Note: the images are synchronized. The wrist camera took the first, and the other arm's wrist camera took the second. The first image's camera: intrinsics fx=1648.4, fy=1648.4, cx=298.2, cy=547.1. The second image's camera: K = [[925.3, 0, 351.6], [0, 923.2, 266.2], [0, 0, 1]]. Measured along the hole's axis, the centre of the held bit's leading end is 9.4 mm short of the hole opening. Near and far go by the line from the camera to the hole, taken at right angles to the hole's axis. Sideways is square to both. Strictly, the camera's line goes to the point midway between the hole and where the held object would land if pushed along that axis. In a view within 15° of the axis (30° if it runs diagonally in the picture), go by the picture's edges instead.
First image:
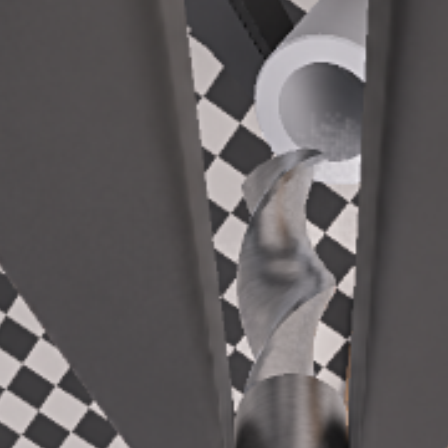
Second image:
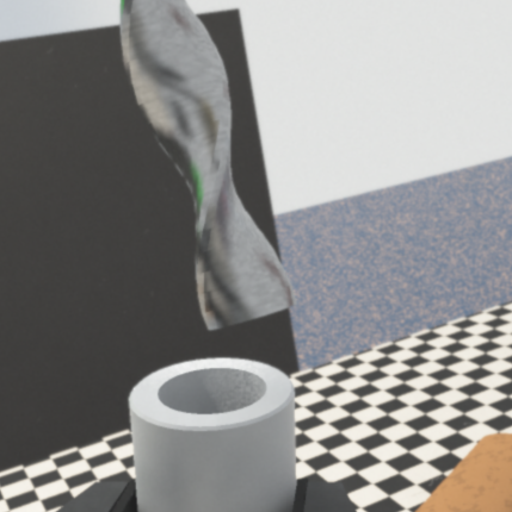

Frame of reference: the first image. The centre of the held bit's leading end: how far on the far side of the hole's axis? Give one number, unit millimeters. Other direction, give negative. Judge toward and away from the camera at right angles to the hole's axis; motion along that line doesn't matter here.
6.3
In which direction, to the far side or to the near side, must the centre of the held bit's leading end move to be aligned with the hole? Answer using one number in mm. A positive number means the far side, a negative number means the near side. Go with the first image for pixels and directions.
-6.3
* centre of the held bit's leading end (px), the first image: [282, 173]
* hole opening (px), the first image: [327, 112]
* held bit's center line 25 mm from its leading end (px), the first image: [286, 276]
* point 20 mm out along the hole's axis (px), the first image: [279, 177]
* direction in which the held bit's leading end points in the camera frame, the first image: [-0.03, -0.68, 0.73]
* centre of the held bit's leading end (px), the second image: [252, 316]
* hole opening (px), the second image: [212, 389]
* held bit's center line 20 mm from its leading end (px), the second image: [208, 174]
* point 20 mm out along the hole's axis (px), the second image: [205, 248]
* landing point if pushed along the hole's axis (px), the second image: [255, 380]
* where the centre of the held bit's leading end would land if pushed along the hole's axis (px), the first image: [304, 144]
